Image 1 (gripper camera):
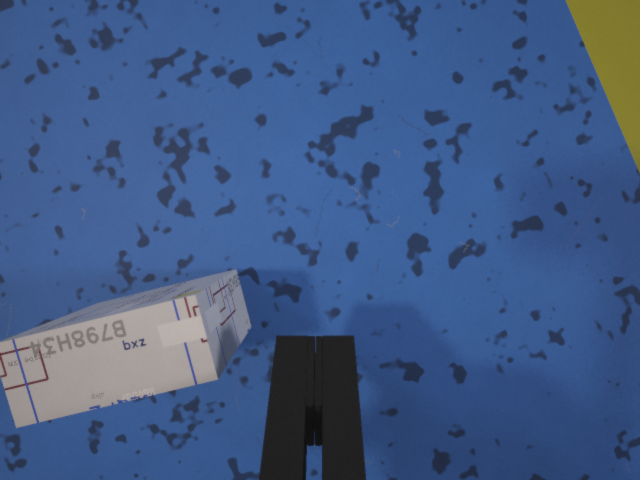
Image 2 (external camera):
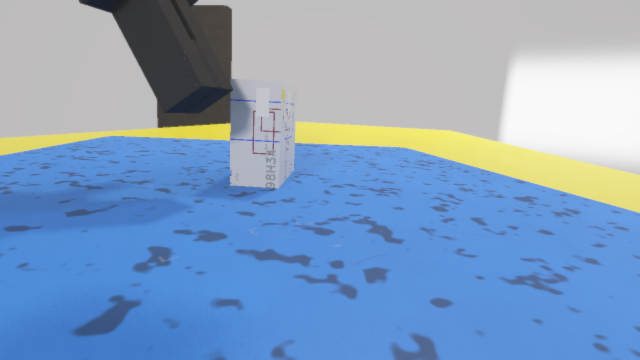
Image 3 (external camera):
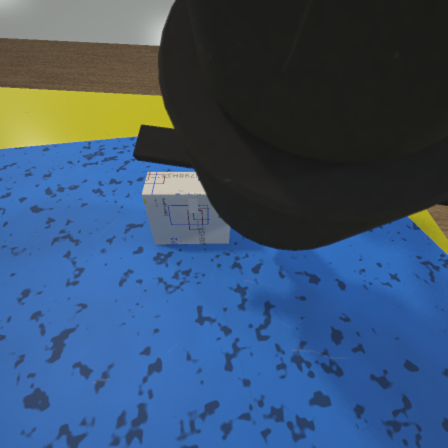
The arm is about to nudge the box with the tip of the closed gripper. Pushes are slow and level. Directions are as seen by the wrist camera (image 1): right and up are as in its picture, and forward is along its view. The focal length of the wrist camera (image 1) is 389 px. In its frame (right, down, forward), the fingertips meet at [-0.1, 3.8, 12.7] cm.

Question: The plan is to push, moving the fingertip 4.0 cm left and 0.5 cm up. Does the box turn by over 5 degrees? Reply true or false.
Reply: false
